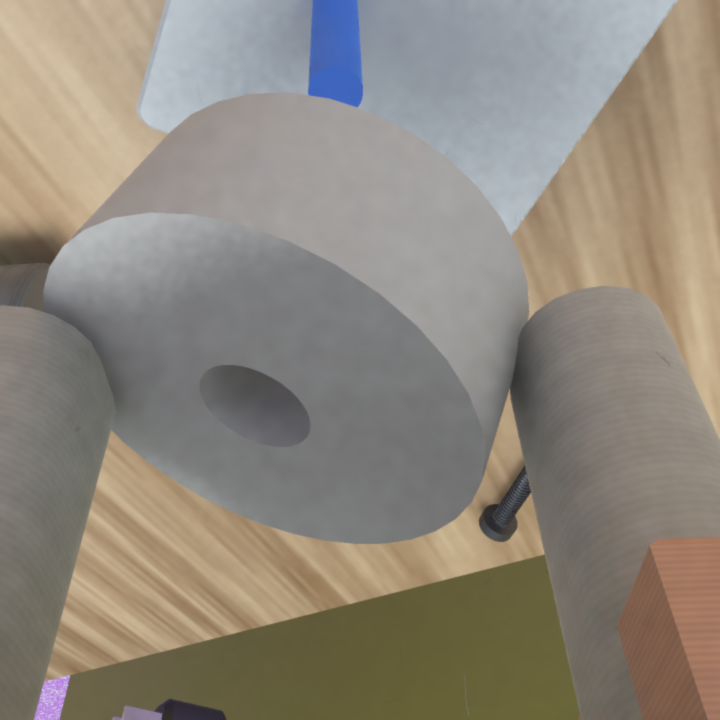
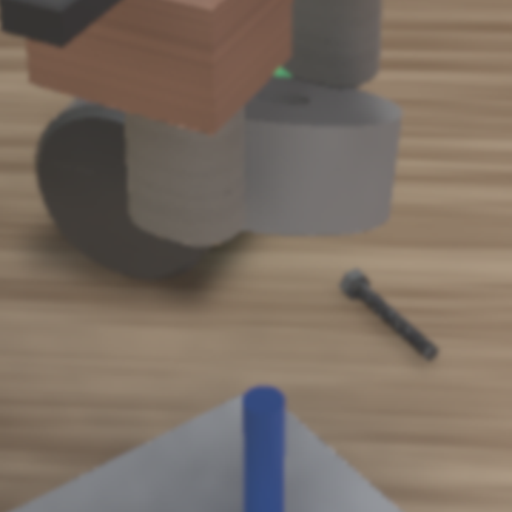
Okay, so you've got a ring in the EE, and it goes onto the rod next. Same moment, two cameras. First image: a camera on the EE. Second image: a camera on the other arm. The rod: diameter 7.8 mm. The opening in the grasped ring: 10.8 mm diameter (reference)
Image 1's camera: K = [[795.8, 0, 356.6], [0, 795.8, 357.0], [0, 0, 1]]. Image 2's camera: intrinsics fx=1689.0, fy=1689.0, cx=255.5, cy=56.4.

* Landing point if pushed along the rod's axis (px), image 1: [328, 91]

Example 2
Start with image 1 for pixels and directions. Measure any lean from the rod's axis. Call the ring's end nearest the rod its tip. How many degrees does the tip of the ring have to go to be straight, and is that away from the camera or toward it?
4.7°, away from the camera
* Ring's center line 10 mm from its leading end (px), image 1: [288, 346]
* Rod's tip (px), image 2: [263, 399]
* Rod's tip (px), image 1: [335, 92]

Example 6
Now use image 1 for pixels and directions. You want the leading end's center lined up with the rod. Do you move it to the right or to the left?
Right

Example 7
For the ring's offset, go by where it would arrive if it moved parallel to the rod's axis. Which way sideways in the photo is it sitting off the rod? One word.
left
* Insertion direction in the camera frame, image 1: [-0.02, -0.69, 0.72]
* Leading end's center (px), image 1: [326, 279]
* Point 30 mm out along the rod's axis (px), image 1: [336, 210]
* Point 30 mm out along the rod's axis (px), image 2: [263, 266]
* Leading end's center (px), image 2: [266, 200]
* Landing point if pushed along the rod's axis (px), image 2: [266, 396]
